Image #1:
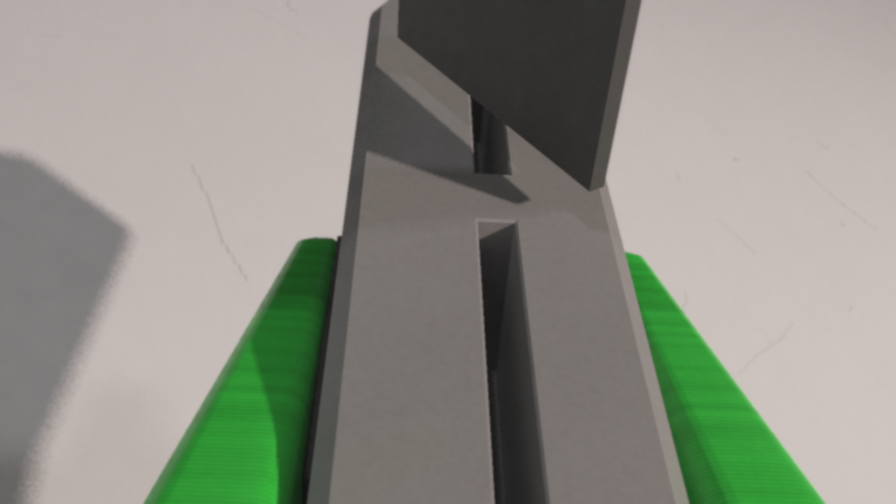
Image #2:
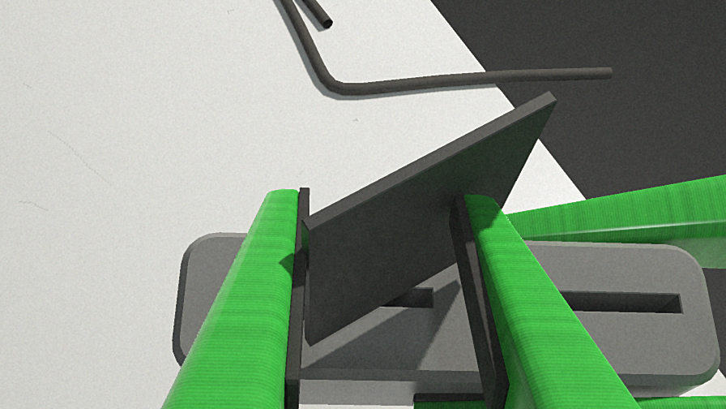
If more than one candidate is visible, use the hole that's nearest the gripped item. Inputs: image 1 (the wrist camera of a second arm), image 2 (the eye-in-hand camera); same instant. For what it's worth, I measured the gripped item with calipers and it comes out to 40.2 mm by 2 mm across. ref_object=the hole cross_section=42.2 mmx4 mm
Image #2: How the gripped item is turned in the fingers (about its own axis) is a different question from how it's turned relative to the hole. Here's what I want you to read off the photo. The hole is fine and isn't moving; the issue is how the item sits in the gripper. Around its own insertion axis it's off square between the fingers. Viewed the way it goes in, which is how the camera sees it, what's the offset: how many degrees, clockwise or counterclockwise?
32 degrees counterclockwise

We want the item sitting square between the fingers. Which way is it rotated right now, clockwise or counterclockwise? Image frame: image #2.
Right now it's rotated counterclockwise, by 32°.

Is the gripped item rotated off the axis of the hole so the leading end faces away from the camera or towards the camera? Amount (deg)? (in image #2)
0°

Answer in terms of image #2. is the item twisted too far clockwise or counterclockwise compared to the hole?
counterclockwise

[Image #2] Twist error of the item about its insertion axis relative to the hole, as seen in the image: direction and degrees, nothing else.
counterclockwise 32°
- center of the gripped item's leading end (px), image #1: (489,105)
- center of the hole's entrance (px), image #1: (484,85)
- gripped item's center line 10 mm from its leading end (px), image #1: (497,26)
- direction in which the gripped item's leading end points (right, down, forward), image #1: [-0.07, 0.79, 0.61]
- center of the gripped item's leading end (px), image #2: (396,291)
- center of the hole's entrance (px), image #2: (328,295)
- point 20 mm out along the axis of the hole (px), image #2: (330,258)
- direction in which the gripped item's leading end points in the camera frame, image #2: [-0.06, 0.44, 0.90]
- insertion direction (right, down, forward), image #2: [-0.06, 0.44, 0.90]
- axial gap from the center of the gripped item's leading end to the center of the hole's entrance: 5 mm
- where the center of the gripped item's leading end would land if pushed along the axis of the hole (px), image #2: (394,299)
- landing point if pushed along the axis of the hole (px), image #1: (485,137)
